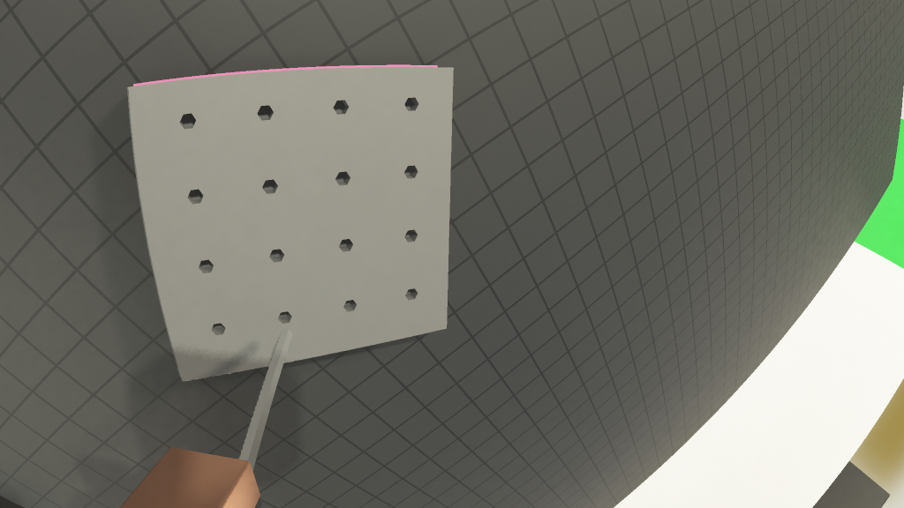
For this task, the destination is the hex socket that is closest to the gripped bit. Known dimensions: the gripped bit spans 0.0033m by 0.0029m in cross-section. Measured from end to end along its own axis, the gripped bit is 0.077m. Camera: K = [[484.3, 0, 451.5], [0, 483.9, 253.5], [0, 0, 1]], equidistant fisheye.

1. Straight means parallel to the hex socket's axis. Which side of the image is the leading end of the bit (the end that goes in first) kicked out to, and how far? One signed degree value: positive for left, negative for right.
-18°
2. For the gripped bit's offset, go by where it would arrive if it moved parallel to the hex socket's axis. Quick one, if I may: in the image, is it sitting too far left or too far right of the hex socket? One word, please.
left
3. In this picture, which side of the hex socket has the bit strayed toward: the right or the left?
It has strayed toward the left.
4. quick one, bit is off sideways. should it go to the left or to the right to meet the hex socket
to the right
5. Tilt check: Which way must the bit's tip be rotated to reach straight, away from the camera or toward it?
The tip must be rotated 6° toward the camera.
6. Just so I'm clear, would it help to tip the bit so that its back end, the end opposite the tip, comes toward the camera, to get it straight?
No
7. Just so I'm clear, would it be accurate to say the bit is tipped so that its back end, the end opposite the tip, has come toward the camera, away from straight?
Yes
